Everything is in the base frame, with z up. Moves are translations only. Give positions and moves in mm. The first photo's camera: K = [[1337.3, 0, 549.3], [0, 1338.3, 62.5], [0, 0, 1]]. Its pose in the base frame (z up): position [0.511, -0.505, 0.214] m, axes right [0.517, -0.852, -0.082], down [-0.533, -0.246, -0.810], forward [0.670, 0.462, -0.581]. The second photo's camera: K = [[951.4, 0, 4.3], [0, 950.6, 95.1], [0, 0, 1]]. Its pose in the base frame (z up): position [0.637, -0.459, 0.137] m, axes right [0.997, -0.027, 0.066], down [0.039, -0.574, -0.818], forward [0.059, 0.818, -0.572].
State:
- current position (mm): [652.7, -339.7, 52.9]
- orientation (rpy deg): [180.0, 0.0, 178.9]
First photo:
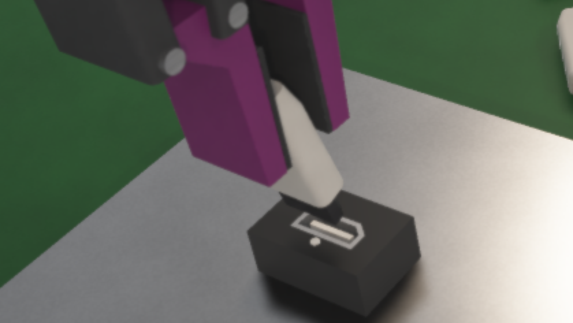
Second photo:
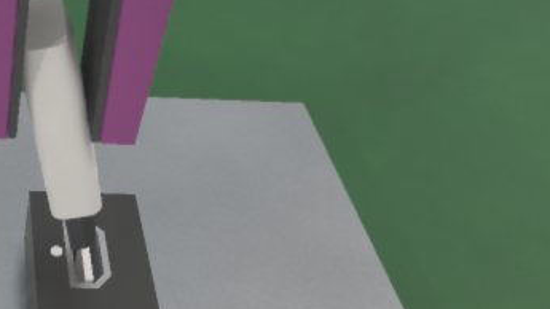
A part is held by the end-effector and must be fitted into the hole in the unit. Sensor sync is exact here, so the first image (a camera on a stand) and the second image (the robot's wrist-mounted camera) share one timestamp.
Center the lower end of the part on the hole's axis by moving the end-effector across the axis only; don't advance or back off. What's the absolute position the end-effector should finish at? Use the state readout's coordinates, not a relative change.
[654.3, -340.6, 52.9]
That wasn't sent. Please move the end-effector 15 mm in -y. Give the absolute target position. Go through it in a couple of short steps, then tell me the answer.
Now at [652.7, -339.7, 52.9]
Move by [0.0, -15.0, 0.0]
x: 652.7 + 0.0 = 652.7
y: -339.7 - 15.0 = -354.7
z: 52.9 + 0.0 = 52.9
=> [652.7, -354.7, 52.9]
